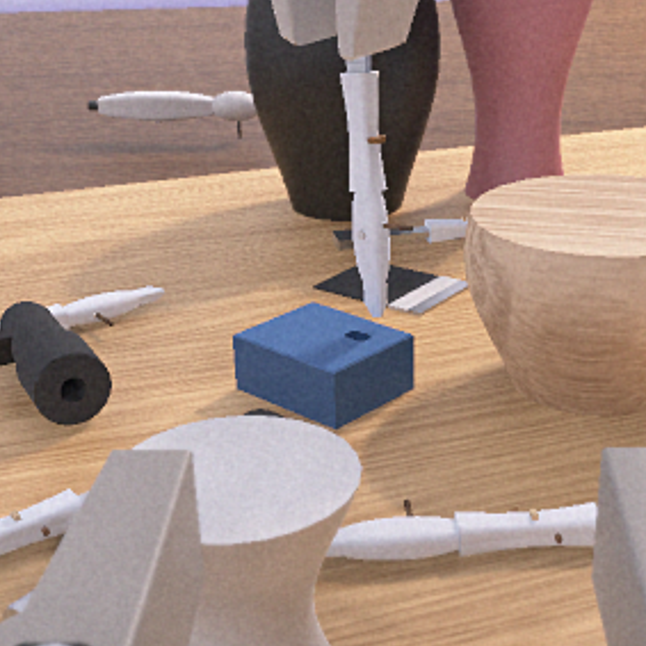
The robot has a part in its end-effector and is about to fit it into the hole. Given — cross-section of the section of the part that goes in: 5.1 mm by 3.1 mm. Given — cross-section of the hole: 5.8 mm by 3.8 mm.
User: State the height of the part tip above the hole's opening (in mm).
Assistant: 2.5
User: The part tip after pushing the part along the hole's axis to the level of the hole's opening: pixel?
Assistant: (377, 327)
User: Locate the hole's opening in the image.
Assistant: (357, 335)
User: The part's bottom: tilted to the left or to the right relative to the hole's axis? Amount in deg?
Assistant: 3° right
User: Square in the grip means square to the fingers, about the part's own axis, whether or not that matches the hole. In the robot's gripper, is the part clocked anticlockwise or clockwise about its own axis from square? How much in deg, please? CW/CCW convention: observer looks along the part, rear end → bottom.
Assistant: Unclear from this view: somewhere between 41° clockwise and 5° anticlockwise. I'd look again from closer, or from another side.
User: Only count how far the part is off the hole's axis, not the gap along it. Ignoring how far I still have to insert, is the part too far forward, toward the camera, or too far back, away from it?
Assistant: It's too far back.
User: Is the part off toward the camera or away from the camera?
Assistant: away from the camera
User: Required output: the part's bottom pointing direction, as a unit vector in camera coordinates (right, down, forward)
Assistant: [0.07, 0.95, 0.30]
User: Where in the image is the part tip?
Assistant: (377, 316)
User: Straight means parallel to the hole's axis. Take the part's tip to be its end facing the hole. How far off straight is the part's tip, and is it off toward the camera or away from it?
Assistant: 8°, toward the camera
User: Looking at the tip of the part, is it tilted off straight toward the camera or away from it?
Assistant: Toward
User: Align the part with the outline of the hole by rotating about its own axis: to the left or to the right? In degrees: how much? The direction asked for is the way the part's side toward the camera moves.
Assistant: Hard to tell from this view: somewhere between 22° left and 23° right. I'd look again from closer, or from another side.
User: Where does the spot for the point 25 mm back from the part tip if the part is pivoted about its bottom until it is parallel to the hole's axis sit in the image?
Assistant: (374, 205)
